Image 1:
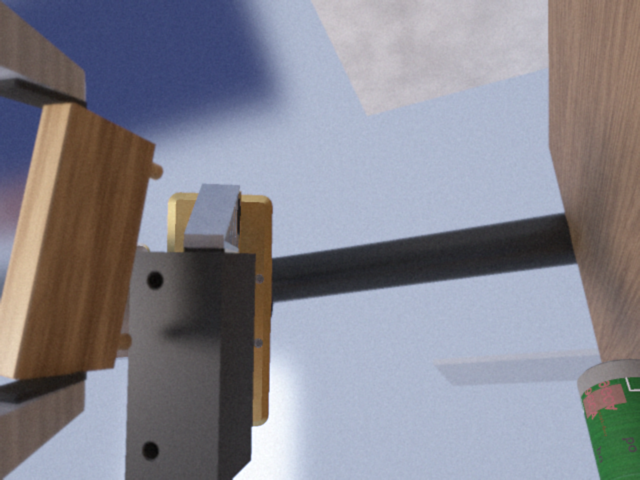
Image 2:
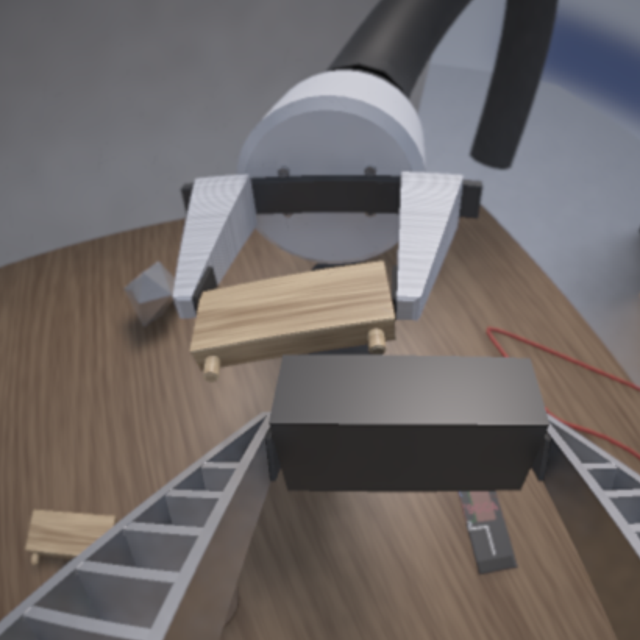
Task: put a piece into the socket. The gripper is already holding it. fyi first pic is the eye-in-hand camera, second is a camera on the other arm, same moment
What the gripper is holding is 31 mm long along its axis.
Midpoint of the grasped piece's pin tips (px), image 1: [143, 255]
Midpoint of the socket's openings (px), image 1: [152, 365]
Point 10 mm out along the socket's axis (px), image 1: [127, 374]
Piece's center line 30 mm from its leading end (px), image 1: [33, 235]
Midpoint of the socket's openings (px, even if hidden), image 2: [405, 378]
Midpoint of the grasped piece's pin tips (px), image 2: [291, 365]
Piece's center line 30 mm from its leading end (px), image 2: [292, 287]
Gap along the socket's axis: 0.3 cm
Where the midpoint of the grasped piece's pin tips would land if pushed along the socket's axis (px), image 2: [290, 372]
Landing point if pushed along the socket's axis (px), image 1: [150, 255]
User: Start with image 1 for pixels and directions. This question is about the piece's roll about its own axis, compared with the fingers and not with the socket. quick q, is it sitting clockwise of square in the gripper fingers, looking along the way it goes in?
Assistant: yes
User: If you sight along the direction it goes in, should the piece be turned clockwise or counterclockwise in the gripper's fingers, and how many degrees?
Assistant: Counterclockwise, 5 degrees
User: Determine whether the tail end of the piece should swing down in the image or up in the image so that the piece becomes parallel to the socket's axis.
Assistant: Down
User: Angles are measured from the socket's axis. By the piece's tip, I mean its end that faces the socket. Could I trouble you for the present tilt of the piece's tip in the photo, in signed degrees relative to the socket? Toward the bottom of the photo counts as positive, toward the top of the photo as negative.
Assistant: +8°
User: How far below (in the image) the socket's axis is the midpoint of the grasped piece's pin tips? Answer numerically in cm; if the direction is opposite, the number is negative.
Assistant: -2.8
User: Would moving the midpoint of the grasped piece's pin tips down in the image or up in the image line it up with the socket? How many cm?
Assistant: Down, 2.8 cm
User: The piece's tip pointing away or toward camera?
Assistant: toward
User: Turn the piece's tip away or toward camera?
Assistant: away
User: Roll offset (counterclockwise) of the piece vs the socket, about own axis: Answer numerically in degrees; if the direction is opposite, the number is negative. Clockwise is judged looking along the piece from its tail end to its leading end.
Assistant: -5
